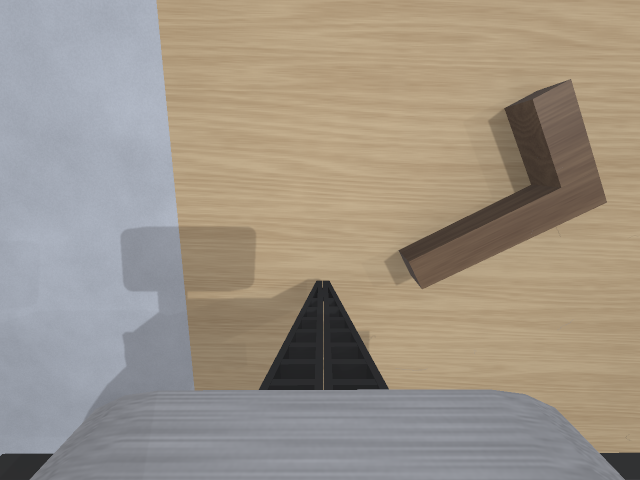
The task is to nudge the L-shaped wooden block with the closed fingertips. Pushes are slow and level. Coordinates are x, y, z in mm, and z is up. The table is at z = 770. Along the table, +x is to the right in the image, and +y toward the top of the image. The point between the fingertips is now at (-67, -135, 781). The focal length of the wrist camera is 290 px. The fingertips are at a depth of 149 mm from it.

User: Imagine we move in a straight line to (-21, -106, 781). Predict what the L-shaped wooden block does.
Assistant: It slides along with almost no turn.

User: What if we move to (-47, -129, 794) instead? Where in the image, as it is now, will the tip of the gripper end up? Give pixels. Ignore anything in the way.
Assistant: (366, 294)

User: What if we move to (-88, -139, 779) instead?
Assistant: (282, 299)

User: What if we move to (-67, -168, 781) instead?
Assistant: (322, 349)

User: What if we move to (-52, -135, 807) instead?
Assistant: (358, 320)

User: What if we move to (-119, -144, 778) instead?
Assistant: (226, 306)
